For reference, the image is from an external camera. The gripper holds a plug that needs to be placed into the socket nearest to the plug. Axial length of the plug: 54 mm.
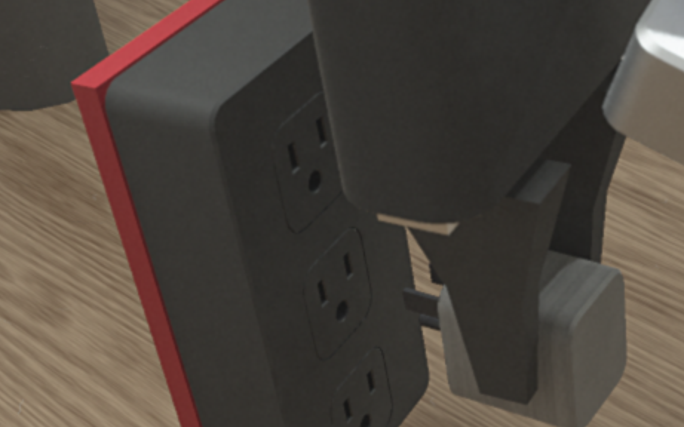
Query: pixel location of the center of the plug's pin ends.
[419, 299]
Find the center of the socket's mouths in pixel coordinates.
[339, 293]
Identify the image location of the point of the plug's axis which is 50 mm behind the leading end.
[586, 347]
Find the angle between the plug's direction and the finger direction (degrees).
91°
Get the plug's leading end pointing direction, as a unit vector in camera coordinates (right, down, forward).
[-0.91, -0.25, 0.32]
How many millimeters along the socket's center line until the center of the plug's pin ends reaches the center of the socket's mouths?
21.7 mm
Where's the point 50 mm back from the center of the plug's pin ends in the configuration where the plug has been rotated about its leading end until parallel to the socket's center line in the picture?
[591, 341]
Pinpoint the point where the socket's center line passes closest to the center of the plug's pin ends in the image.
[409, 311]
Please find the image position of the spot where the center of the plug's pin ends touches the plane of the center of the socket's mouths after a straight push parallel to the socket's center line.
[349, 283]
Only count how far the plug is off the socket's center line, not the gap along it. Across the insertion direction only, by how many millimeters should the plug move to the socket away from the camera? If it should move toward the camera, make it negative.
-4.0 mm
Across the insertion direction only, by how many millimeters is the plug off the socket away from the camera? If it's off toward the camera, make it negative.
+4.0 mm
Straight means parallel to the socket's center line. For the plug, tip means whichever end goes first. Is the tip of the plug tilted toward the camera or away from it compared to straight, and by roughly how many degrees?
Away from the camera, 2°
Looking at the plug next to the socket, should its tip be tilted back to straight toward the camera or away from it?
Its tip should be tilted back toward the camera.
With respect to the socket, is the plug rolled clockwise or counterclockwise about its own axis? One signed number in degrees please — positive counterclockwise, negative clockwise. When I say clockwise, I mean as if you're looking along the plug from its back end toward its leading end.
-1
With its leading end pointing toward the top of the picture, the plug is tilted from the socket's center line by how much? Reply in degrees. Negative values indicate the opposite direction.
+2
